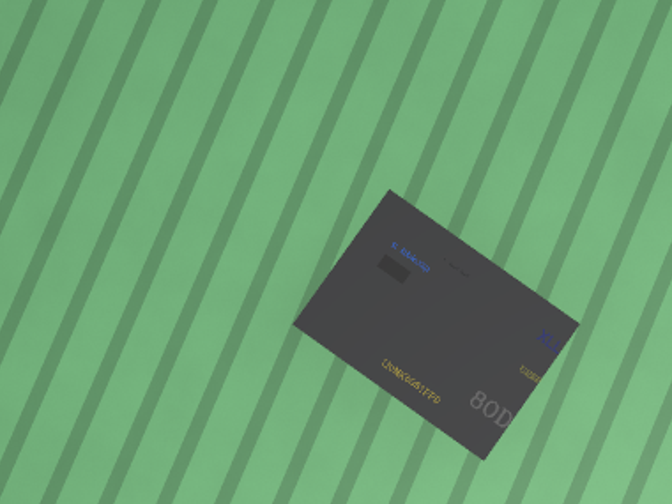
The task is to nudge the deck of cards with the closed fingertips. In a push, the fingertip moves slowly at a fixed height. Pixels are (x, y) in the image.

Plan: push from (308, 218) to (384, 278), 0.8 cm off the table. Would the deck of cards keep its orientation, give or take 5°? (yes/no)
yes
